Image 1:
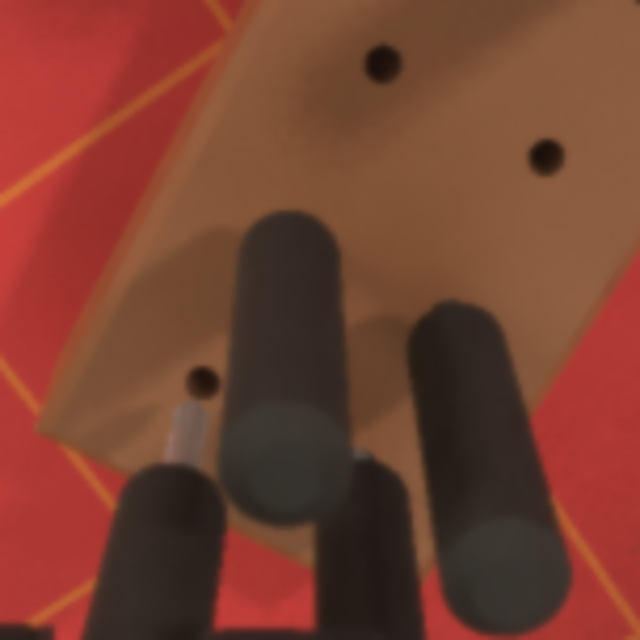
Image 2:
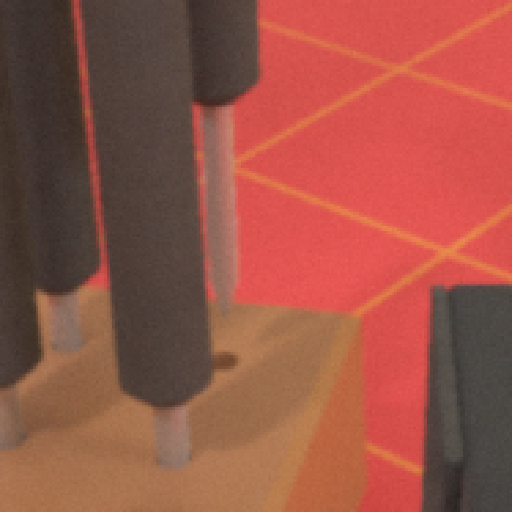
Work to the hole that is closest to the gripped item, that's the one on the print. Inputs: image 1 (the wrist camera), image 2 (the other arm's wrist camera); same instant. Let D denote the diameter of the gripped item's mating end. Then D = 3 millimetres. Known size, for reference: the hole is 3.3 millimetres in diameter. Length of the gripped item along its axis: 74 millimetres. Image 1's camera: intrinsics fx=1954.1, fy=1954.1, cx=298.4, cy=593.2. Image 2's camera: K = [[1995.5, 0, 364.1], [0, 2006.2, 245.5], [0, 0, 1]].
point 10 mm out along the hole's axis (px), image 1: [197, 422]
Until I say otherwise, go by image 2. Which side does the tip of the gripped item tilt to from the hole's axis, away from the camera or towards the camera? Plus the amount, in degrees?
away, 1°
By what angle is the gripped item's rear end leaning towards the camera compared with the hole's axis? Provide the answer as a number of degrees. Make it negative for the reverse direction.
1
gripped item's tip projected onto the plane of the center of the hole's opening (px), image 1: [197, 379]
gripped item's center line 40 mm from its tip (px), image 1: [157, 588]
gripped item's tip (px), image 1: [194, 400]
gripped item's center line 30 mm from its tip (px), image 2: [212, 41]
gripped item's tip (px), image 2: [225, 316]
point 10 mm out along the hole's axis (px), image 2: [216, 276]
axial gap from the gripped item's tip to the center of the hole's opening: 6 mm
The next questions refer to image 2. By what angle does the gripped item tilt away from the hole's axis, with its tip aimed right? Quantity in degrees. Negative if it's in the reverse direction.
-1
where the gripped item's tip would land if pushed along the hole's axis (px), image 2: [228, 362]
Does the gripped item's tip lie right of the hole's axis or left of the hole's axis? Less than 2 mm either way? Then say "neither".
neither
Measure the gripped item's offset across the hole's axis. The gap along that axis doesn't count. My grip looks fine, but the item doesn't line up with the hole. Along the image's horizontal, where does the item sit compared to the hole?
To the right of it.
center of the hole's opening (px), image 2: [222, 361]
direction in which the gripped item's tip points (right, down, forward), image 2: [0.00, 0.85, 0.53]
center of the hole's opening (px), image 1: [203, 383]
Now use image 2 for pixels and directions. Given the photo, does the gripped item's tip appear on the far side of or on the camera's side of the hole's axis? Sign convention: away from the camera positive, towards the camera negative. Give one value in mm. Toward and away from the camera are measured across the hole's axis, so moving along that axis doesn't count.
0
